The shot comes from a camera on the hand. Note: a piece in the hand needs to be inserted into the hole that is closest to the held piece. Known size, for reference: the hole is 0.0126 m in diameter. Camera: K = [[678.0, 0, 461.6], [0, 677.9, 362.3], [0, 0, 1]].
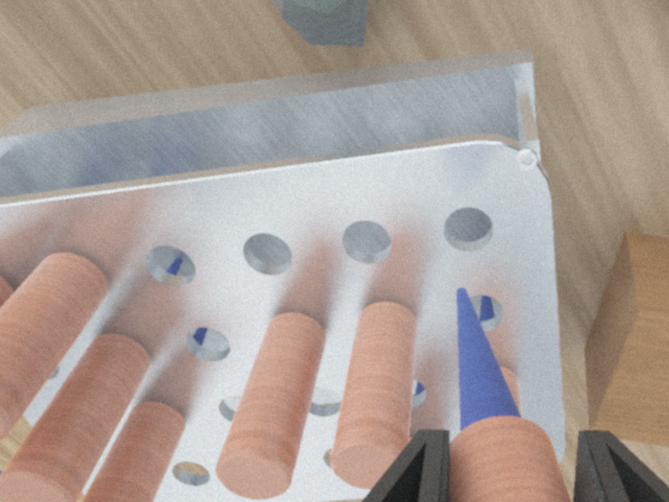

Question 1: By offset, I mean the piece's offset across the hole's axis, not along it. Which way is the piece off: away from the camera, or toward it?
toward

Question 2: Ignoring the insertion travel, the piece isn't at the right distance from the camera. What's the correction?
Move it farther from the camera.

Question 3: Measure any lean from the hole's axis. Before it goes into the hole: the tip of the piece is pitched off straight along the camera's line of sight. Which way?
Away from the lens

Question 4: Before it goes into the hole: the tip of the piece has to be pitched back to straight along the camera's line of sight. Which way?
Toward the lens

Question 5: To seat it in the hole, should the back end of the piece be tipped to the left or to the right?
left

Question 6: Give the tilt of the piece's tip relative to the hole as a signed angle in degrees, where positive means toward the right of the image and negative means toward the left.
-6°

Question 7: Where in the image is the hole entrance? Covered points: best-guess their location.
(468, 230)

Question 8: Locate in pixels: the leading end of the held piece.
(461, 291)

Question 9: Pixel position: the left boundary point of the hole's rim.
(443, 230)

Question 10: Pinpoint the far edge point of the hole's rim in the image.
(468, 251)

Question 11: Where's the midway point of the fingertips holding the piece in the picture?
(512, 481)

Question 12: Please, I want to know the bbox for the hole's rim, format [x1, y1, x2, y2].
[443, 207, 493, 251]

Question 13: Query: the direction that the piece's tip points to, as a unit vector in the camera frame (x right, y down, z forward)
[-0.11, -0.56, 0.82]

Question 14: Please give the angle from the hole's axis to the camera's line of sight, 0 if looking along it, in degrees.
28°

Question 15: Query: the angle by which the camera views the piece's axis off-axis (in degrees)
29°

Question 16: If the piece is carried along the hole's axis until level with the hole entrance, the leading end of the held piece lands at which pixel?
(461, 226)

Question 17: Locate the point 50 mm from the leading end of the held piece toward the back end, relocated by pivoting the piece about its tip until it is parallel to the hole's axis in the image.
(462, 465)
